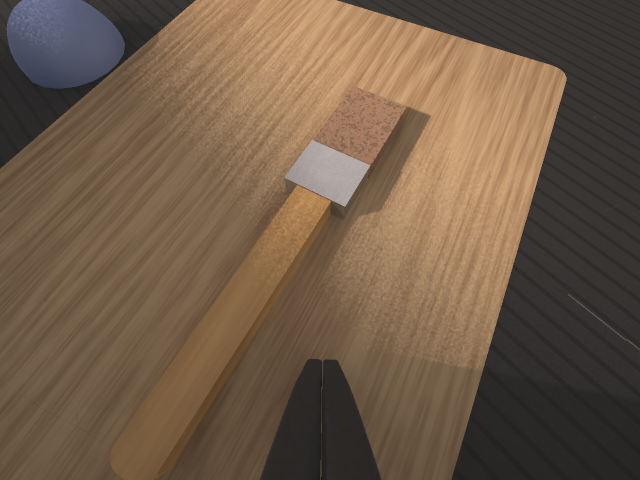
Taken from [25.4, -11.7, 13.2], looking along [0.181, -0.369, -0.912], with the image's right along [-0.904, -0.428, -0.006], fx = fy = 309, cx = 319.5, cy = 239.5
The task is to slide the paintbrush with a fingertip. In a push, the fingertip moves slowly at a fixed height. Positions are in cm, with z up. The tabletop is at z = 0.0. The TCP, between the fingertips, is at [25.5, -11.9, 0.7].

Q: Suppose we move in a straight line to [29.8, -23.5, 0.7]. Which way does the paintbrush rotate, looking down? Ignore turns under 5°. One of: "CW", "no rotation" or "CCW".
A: CCW
